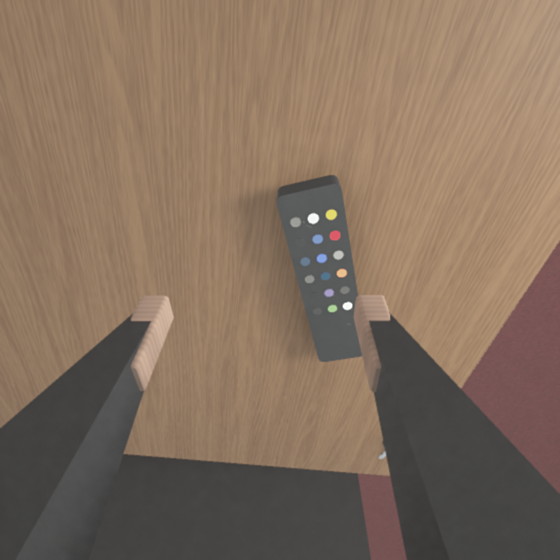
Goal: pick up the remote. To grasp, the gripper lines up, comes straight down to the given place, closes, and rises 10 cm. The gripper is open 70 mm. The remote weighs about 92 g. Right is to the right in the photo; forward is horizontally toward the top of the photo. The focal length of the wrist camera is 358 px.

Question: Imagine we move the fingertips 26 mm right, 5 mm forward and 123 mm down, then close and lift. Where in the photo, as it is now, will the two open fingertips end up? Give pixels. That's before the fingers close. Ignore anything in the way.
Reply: (258, 180) and (366, 178)

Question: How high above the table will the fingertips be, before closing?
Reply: 6 mm

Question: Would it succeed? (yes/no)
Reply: no
